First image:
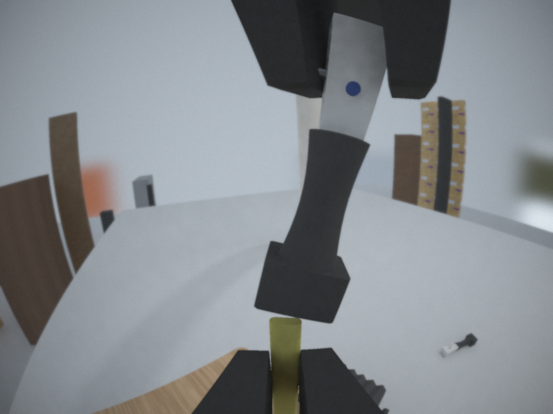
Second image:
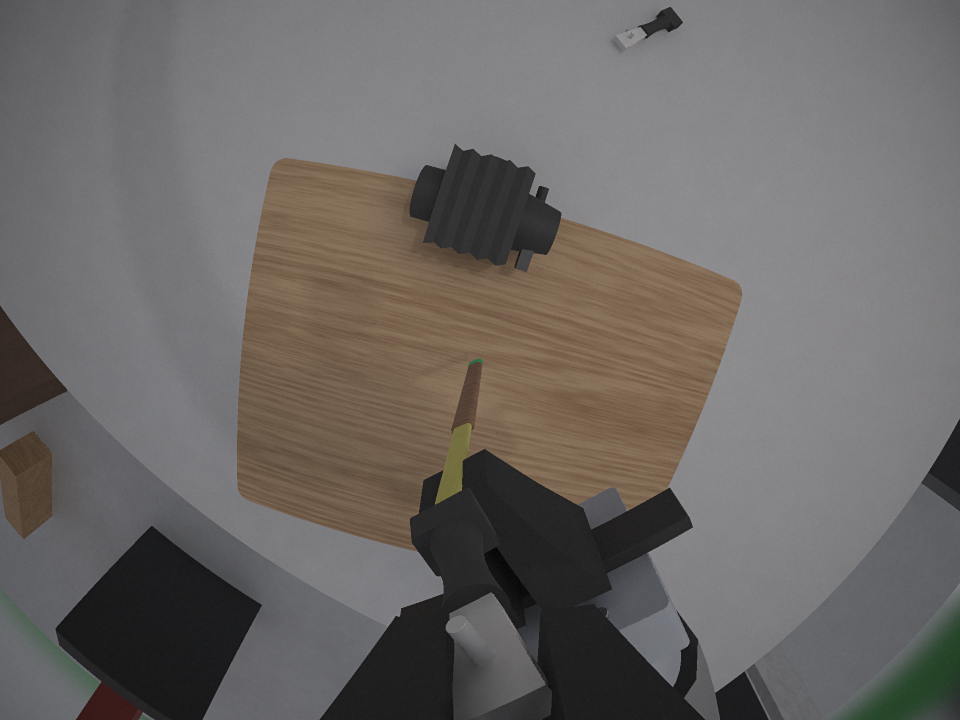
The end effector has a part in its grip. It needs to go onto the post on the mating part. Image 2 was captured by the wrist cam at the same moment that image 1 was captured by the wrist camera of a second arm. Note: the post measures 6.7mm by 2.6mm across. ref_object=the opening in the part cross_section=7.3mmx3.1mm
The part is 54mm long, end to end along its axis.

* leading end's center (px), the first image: [294, 302]
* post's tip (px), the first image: [285, 320]
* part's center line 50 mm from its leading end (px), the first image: [358, 45]
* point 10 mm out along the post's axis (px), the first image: [285, 279]
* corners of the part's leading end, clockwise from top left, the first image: [260, 281], [327, 295], [333, 325], [252, 309]
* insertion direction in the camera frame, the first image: [0.02, 0.98, 0.18]
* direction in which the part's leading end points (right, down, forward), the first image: [-0.22, 0.95, 0.20]
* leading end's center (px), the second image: [450, 521]
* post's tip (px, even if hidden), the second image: [445, 512]
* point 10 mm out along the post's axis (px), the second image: [440, 537]
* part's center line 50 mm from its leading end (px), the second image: [503, 695]
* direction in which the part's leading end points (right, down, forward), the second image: [-0.19, -0.10, 0.98]
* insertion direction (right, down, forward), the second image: [0.03, -0.20, 0.98]
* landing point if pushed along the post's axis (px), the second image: [452, 510]
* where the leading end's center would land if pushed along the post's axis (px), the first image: [293, 321]
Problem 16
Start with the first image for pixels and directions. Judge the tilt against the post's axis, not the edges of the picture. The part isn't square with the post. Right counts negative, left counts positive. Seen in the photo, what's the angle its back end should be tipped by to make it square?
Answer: 14.0°
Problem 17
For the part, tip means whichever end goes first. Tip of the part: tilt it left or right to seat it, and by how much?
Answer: Right by 14.0°
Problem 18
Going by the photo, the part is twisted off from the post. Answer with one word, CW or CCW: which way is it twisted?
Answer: CCW
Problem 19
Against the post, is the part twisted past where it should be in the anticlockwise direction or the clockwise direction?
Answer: anticlockwise
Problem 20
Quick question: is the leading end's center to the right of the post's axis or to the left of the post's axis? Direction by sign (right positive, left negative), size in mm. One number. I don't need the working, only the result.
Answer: +1.7
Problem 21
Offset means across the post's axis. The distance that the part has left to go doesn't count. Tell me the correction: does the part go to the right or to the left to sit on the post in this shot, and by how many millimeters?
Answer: To the left, 1.7 millimeters
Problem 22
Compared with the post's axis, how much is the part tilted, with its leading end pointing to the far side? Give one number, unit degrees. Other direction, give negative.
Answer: +0.7
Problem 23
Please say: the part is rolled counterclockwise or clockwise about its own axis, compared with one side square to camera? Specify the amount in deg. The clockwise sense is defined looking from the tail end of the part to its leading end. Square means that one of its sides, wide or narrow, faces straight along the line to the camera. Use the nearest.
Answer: counterclockwise, 8.9 degrees
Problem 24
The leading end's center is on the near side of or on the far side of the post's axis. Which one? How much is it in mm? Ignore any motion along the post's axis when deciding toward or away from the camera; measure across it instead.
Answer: 0.0 mm
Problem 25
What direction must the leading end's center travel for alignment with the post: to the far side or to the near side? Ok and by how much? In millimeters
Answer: 0.0 mm
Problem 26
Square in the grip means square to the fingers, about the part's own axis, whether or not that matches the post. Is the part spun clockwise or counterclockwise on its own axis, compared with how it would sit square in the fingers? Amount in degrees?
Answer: counterclockwise, 24.3 degrees
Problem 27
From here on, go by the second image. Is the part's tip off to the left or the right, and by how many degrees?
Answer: The left, 11.2°
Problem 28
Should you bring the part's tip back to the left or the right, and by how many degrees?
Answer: The right, 11.2°
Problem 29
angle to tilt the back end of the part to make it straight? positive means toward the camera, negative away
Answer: -8.4°
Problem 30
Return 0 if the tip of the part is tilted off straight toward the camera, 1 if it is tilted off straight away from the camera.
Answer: 1
